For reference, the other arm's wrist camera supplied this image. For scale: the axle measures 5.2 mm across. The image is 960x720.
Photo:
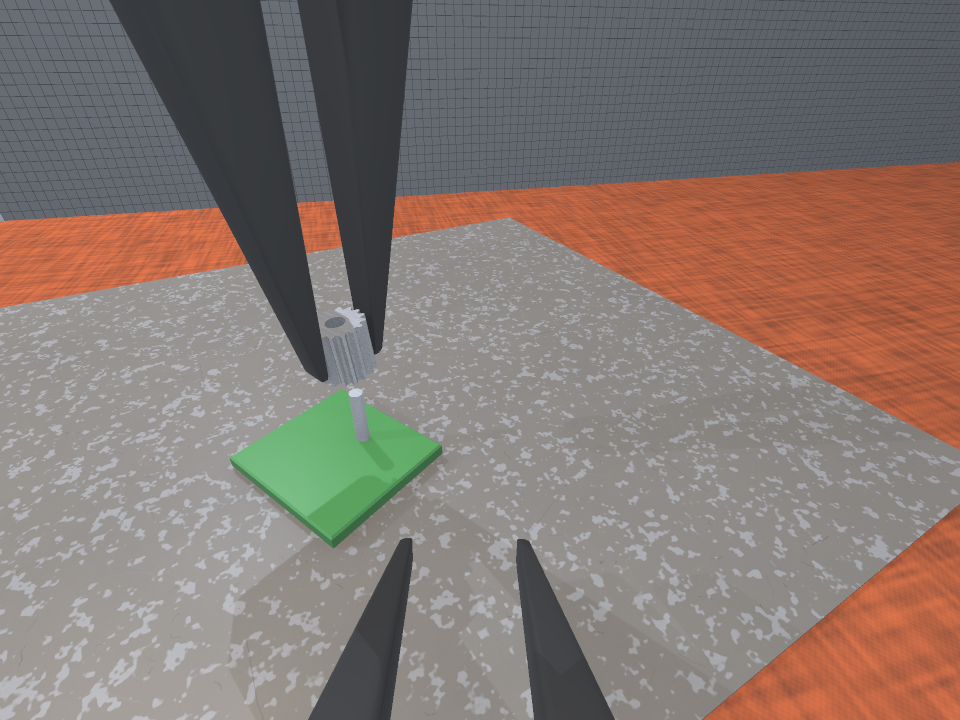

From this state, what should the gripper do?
Tilt the held gear's back end 5° right, pivoting on its lower end. Move the held gear 0.1 cm right and 0.5 cm farther from the camera. Then slide it straight on.
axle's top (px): (355, 392)
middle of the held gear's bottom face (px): (348, 369)
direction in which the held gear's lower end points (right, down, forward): [0.06, 0.79, 0.61]
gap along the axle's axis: 1.4 cm
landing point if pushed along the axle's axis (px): (353, 400)
